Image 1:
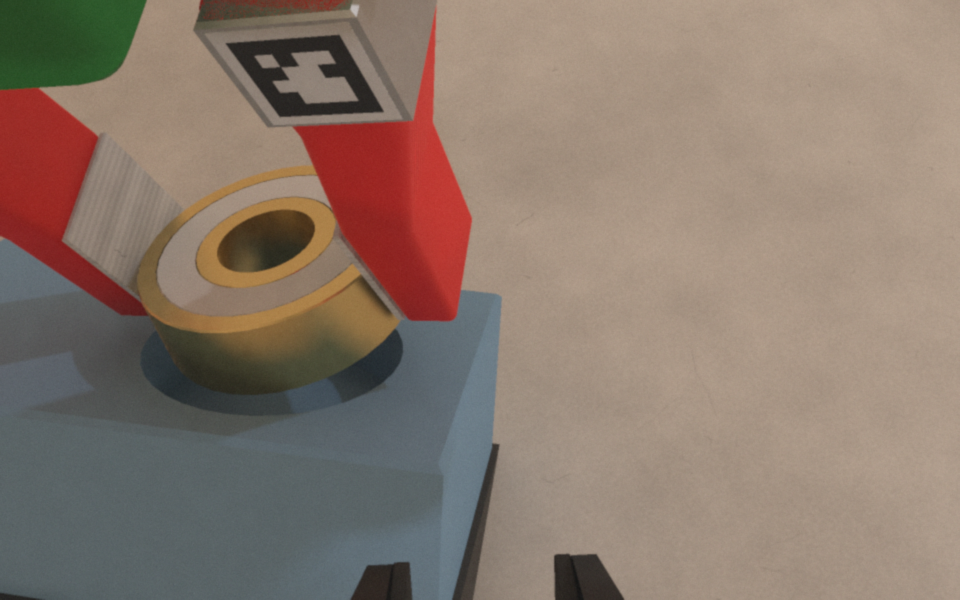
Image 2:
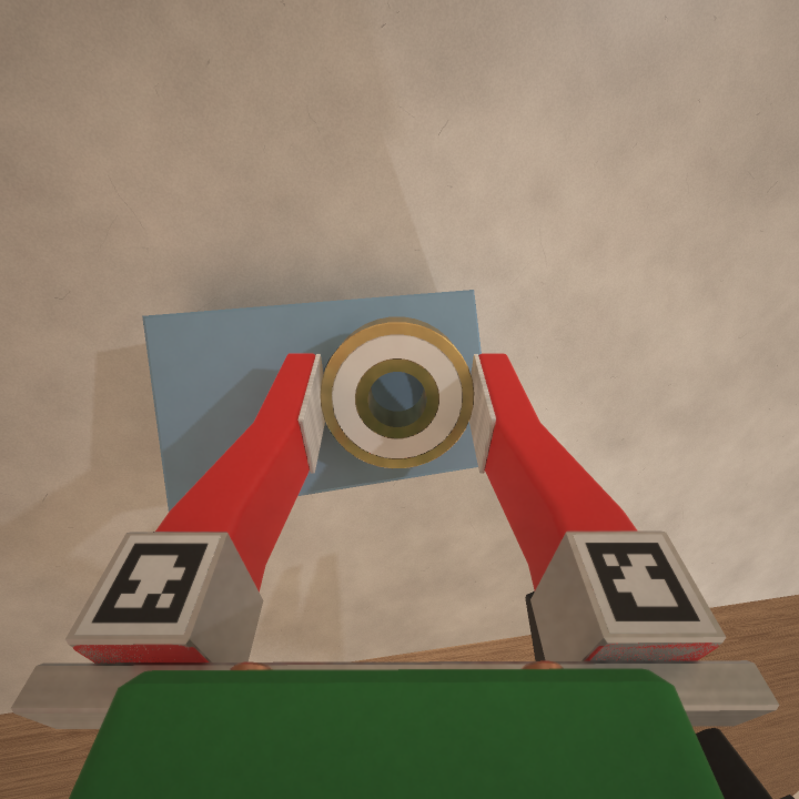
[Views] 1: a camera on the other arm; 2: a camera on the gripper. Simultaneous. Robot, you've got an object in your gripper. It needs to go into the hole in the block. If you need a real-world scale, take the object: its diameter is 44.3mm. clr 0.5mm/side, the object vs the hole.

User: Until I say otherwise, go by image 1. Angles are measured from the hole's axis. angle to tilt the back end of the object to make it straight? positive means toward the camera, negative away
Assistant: -12°
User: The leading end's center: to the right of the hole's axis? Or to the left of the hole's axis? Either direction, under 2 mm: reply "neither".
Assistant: Right
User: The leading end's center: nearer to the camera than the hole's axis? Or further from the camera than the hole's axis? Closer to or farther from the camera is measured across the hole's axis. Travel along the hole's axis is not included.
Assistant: Further
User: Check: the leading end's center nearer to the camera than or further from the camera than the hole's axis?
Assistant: Further
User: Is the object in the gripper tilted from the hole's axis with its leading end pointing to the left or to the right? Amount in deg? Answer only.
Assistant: Right, 16°
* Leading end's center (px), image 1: (291, 302)
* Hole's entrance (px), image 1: (274, 347)
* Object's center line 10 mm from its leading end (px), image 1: (273, 257)
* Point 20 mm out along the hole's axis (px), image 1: (270, 242)
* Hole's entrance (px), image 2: (386, 395)
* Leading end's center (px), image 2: (397, 386)
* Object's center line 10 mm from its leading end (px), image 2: (397, 396)
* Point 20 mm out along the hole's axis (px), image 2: (396, 394)
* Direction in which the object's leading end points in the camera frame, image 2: [-0.01, -0.31, 0.95]
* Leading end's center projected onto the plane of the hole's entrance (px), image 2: (393, 387)
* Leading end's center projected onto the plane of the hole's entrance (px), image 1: (293, 343)
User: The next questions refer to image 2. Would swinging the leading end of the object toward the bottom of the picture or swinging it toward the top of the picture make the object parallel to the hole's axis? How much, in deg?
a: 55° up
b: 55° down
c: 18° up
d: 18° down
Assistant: d
